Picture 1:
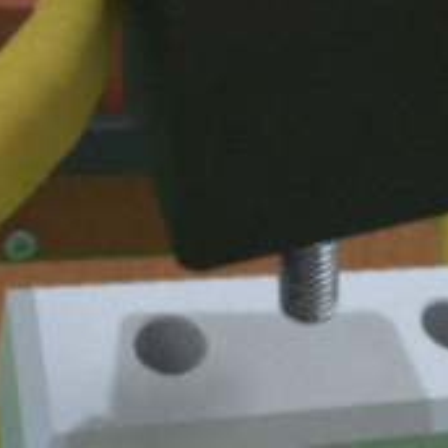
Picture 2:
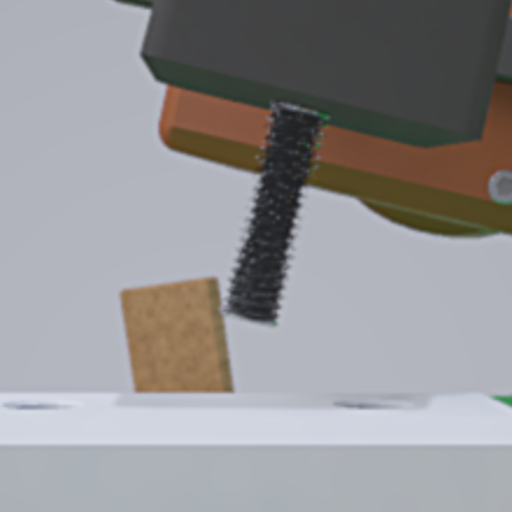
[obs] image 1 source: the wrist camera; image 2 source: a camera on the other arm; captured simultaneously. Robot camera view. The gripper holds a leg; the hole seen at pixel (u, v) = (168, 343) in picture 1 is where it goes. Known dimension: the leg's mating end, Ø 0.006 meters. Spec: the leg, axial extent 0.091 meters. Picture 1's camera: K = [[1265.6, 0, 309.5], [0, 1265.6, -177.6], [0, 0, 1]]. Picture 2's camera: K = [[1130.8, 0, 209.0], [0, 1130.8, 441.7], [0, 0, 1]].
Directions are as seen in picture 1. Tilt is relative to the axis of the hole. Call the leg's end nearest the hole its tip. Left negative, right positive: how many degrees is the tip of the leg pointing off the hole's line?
14°
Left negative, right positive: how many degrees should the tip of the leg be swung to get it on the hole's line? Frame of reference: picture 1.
-14°
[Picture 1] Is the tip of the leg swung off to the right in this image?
Yes.
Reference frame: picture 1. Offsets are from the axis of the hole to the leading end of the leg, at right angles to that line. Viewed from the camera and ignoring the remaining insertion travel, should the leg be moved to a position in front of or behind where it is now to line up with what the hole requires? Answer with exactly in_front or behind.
in_front
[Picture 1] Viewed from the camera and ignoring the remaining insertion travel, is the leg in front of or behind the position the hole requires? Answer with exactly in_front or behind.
behind
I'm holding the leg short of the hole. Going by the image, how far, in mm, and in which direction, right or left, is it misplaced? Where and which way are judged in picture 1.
12.1 mm, right
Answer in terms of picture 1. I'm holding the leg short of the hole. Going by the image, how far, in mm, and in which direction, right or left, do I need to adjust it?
12.1 mm, left
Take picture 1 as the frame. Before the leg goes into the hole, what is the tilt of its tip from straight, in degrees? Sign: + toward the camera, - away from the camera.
-2°
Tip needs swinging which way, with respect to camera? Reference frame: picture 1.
Toward the camera.
